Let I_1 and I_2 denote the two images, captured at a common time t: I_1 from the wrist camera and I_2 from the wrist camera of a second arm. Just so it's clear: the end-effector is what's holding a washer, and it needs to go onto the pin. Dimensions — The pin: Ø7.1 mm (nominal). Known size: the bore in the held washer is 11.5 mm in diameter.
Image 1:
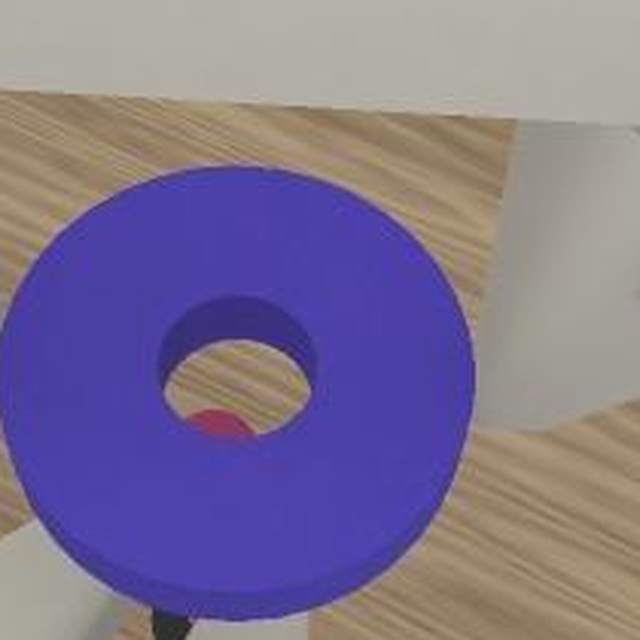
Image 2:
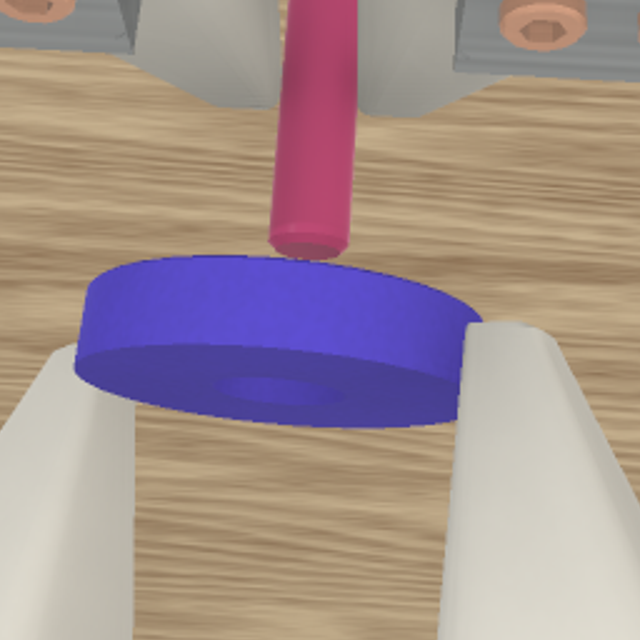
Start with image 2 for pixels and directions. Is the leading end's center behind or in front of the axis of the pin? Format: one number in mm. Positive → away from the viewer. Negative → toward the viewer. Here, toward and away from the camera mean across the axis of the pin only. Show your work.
Image 2: leading end at (287, 312), pin at (308, 251)
Image 1: leading end at (237, 406), pin at (212, 445)
Let g be the gap along the axis, d the offset away from image 2's camera, and s the offset to the right in image 2
s ≈ -1.3 mm
In image 2 it looks 5.4 mm out along the axis: 0.97 g + 0.26 d = 5.4
In image 1 it looks 2.1 mm across the axis (right is positive): 0.6 d - 0.8 s = 2.1
Solving: g = 5.1 mm, d = 1.8 mm
Answer: 1.8

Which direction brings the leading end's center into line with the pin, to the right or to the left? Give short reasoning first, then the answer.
Leading end at (287, 312), pin at (308, 251)
Gap along the axis ≈ 5.1 mm
Pushed straight on, it lands at (292, 255)
Its miss has a component of 15.3 px to the left
Scale that way ≈ 11.42 px/mm
Offset = 15.3 / 11.42 = 1.3 mm
Answer: right

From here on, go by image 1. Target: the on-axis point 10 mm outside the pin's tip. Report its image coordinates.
(208, 384)

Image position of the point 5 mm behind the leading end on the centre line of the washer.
(237, 376)

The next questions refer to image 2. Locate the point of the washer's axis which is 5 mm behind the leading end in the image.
(281, 369)

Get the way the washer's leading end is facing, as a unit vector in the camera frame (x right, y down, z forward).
[0.07, -0.92, 0.39]

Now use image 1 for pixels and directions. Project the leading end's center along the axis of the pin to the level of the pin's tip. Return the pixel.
(239, 436)
